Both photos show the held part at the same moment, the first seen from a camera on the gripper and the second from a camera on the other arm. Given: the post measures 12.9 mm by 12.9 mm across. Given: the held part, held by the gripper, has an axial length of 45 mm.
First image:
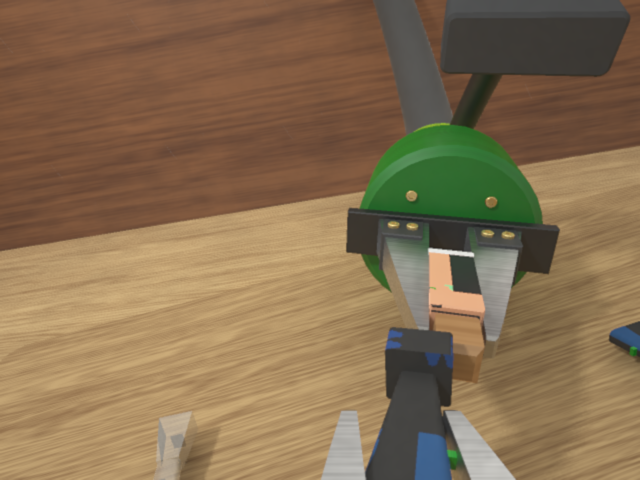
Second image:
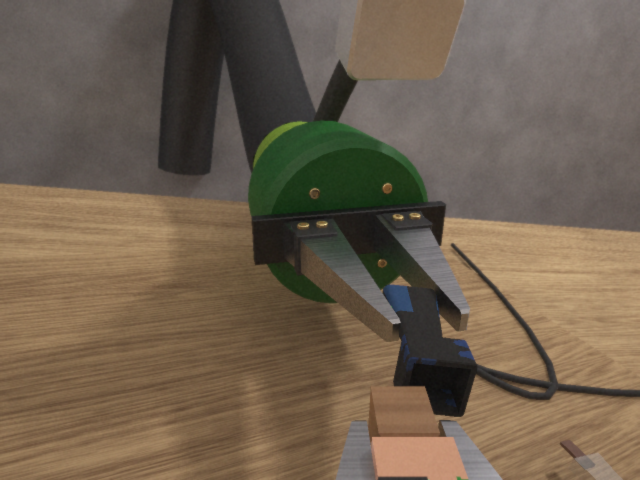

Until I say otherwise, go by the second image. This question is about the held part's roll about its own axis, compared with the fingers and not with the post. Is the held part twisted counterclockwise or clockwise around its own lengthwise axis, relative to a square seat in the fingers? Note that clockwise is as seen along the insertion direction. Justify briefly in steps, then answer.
Across its leading end, its midline runs from (402, 385) to (471, 392)
Square in the fingers, that would run from (402, 387) to (471, 389)
So it's rolled about 6° counterclockwise
Answer: Counterclockwise

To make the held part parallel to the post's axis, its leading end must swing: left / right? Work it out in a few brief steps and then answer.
Leading end at (436, 388)
30 mm back along its center line: (416, 320)
If it were straight, that would be at (411, 319)
The difference has a component of 4.1 px right
At about 3.25 px/mm, that's 4.1 / 3.25 = 1.3 mm
Its back end leans asin(1.3 / 30) = 2° that way, so its leading end points left
Answer: Right

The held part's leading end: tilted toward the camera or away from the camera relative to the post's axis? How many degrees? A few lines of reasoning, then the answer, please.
Leading end at (436, 388)
30 mm back along its center line: (416, 320)
If it were straight, that would be at (411, 319)
The difference has a component of 1.8 px away from the camera
At about 2.68 px/mm, that's 1.8 / 2.68 = 0.7 mm
Its back end leans asin(0.7 / 30) = 1° that way, so its leading end points toward the camera
Answer: 1° toward

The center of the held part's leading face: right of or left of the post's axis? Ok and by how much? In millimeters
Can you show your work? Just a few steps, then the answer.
Leading end at (436, 388), post at (394, 401)
Gap along the axis ≈ 0.9 mm
Pushed straight on, it lands at (437, 391)
Its miss has a component of 44.5 px right
Scale that way ≈ 4.08 px/mm
Offset = 44.5 / 4.08 = 10.9 mm
Answer: 10.9 mm right

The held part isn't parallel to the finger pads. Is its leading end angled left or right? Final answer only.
Left

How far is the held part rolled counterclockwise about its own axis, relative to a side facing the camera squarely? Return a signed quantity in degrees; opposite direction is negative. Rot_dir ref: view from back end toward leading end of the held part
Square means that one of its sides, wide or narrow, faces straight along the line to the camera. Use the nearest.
24

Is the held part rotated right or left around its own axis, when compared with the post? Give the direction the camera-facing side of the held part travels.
Right
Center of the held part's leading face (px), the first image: (420, 354)
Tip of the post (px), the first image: (457, 366)
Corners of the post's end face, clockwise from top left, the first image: (442, 351), (476, 356), (471, 381), (439, 376)
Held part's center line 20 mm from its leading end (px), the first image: (415, 407)
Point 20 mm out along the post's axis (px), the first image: (462, 422)
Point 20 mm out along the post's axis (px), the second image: (382, 350)
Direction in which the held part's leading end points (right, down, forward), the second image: [-0.05, 0.38, -0.93]
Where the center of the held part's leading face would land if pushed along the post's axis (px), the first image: (420, 352)

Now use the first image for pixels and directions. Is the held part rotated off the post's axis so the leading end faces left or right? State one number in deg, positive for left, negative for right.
-3

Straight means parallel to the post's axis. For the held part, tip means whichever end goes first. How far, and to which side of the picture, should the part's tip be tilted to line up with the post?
3° to the left
